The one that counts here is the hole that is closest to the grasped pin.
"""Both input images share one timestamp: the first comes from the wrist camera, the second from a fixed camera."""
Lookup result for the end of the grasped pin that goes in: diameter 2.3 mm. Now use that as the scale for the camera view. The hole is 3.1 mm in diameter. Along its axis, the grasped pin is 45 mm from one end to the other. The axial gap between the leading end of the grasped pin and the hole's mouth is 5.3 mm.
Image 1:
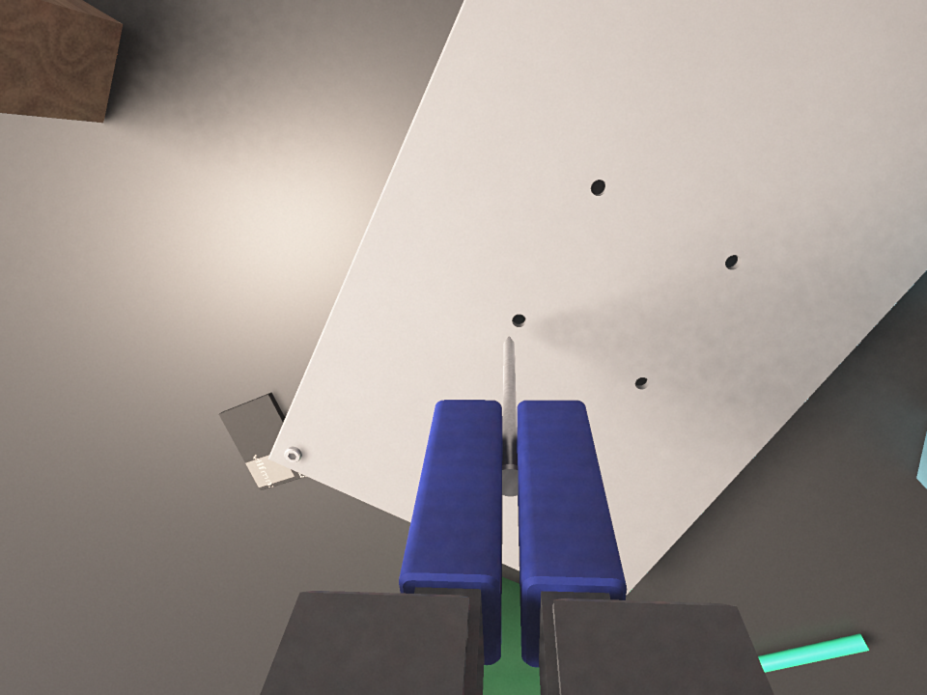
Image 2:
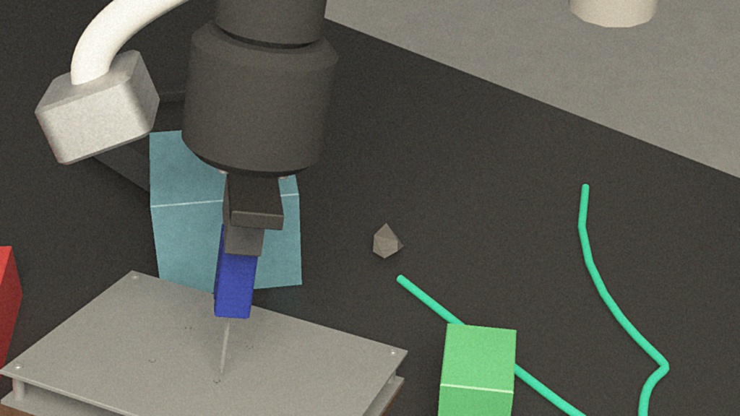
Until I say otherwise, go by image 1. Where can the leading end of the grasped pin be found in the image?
(509, 336)
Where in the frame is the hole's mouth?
(519, 320)
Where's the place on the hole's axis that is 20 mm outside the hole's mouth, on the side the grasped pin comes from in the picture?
(520, 359)
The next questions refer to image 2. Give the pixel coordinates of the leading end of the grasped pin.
(221, 373)
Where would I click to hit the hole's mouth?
(216, 380)
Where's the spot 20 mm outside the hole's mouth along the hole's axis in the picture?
(218, 341)
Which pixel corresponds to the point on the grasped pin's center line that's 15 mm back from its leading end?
(225, 343)
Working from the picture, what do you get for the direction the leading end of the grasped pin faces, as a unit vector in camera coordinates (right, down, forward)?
[-0.17, 0.90, 0.40]
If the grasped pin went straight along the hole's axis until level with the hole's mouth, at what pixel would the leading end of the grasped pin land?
(220, 383)
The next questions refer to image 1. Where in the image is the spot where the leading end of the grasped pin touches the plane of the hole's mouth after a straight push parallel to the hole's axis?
(509, 327)
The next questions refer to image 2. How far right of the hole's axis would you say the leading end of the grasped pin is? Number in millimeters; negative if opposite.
1.7
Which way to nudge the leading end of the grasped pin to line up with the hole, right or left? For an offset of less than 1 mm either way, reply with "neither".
left
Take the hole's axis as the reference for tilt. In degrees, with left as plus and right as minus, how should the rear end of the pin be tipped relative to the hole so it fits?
+4°
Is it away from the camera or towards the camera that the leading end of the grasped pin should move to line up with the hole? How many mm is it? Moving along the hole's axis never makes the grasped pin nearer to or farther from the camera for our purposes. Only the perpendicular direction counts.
2.1 mm away
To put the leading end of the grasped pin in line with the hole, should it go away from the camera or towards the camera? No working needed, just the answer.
away
